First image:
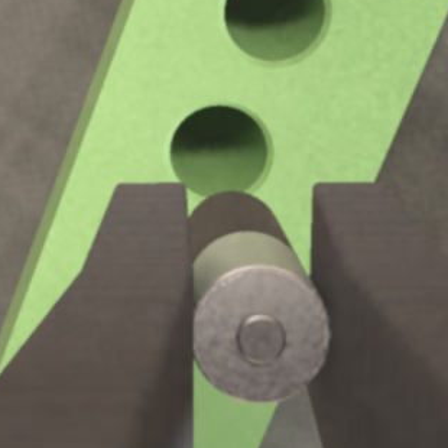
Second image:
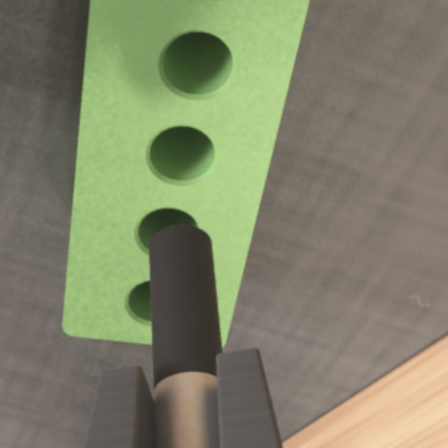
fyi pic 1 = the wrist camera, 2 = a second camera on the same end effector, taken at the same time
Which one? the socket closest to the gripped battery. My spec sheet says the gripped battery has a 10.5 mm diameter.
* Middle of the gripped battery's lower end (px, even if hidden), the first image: [232, 238]
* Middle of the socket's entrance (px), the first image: [218, 154]
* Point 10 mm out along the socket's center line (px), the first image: [222, 177]
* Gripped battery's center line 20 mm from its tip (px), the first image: [242, 274]
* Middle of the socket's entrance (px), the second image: [182, 156]
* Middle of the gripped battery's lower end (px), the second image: [180, 243]
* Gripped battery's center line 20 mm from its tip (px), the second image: [187, 345]
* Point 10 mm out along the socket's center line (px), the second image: [182, 186]
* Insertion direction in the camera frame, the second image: [0.00, -0.61, 0.80]
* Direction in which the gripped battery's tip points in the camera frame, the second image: [-0.05, -0.74, 0.67]
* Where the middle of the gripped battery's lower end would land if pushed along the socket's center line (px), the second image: [180, 151]
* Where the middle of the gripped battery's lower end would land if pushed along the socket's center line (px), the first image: [218, 162]
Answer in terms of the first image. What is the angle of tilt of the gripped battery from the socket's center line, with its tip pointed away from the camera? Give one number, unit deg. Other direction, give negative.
11.0
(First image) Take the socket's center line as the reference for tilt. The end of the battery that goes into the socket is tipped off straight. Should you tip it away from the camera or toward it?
toward
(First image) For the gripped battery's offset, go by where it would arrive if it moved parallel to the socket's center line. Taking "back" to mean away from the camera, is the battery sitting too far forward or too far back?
too far back
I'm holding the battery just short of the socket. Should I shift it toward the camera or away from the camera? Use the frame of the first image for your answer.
I should shift it toward the camera.
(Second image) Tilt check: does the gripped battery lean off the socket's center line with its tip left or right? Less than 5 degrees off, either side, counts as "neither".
neither
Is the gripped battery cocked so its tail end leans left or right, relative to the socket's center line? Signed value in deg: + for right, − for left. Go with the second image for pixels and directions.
3.2
